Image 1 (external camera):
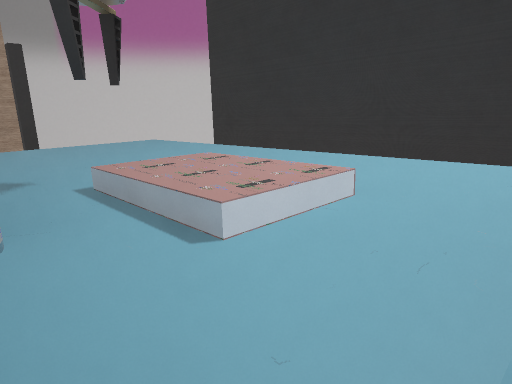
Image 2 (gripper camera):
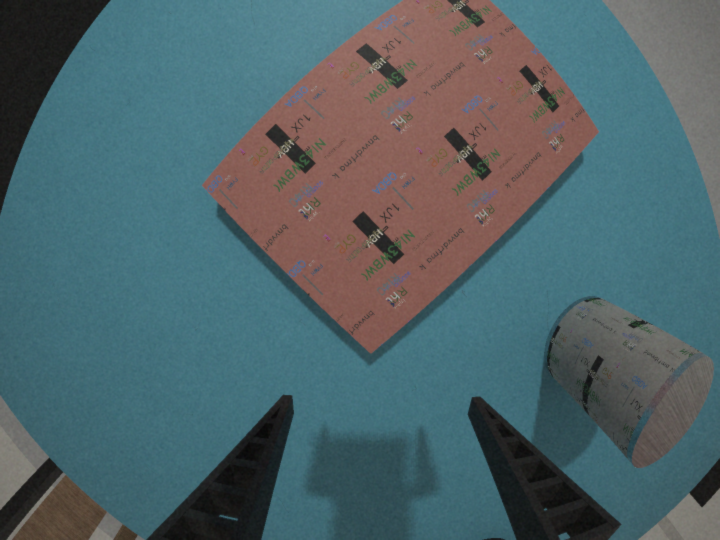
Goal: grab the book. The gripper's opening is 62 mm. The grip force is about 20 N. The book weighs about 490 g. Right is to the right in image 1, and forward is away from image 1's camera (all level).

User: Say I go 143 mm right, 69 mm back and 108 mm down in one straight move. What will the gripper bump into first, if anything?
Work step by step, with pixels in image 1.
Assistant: Path of the gripper's tip: (99, 82) to (261, 215)
Height above the table: 99 mm to -10 mm
After 136 mm, a finger hits the book at (220, 166).
Answer: The book
